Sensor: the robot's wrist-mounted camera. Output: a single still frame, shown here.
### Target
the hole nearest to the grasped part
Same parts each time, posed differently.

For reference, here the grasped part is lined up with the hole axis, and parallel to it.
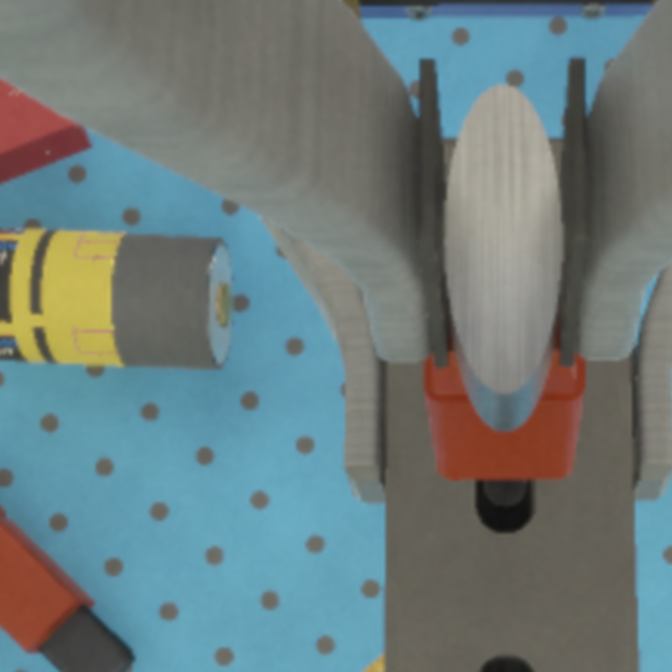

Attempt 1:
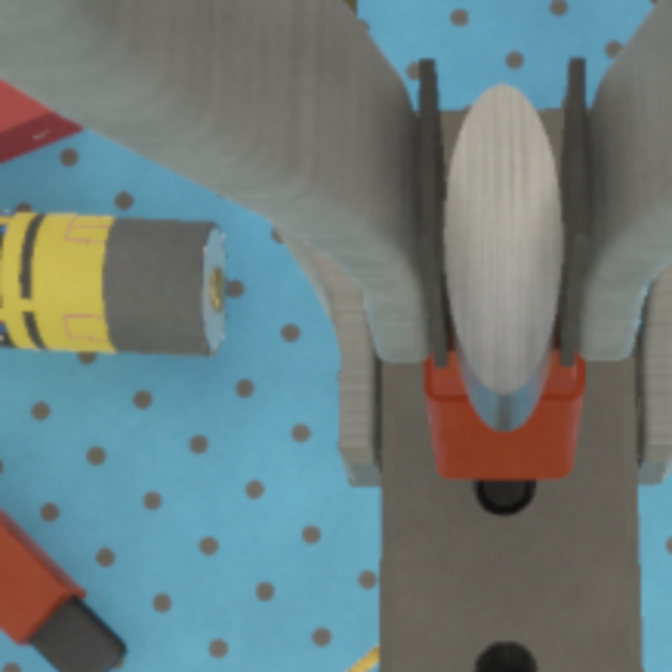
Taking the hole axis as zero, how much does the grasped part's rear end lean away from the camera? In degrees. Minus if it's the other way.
0
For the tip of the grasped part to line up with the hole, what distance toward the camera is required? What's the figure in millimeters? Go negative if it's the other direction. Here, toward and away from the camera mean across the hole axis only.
-0.6
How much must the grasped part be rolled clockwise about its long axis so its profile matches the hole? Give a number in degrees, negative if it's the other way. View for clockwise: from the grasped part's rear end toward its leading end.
0
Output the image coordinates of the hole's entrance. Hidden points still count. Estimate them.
(504, 452)

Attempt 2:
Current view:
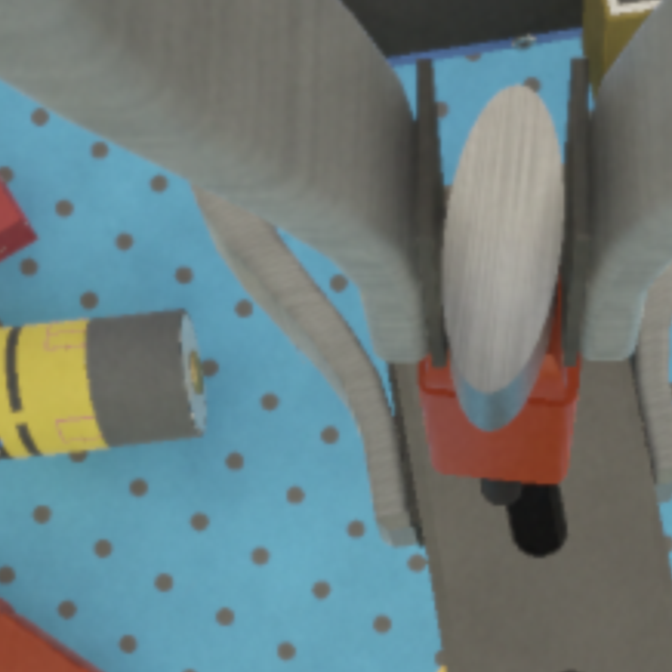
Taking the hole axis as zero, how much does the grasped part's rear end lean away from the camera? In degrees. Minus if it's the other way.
0
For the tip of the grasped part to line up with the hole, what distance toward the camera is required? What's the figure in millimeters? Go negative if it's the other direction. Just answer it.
1.1
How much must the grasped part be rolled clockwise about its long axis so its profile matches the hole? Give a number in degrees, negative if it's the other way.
-16
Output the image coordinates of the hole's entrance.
(533, 498)
